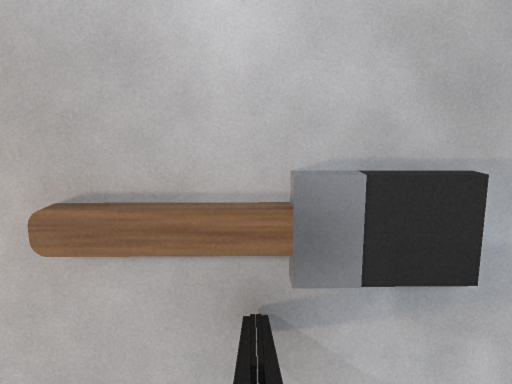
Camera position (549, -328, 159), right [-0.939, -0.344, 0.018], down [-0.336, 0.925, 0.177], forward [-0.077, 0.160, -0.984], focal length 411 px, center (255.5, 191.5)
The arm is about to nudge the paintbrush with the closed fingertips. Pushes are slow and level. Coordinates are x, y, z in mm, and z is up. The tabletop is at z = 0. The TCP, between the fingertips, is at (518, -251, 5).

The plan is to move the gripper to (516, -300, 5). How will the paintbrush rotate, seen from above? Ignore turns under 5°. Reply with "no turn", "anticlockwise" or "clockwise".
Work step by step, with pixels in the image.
The push goes from (255, 326) to (304, 216).
In the image, it goes mostly up.
The center of mass is at (296, 228).
The push's line passes through the center of mass.
Pushing up, through the center of mass, slides it with almost no turn.
Answer: no turn

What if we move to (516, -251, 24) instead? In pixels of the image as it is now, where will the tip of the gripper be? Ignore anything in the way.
(262, 355)

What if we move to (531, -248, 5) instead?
(223, 322)
